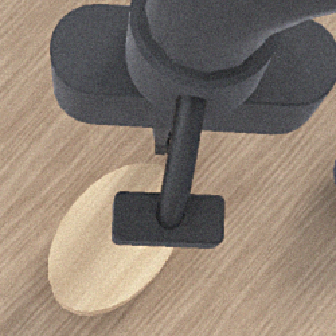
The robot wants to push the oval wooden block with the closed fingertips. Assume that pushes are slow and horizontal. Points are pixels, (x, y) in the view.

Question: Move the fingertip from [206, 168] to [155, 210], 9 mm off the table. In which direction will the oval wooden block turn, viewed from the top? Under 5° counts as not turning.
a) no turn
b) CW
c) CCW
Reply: a
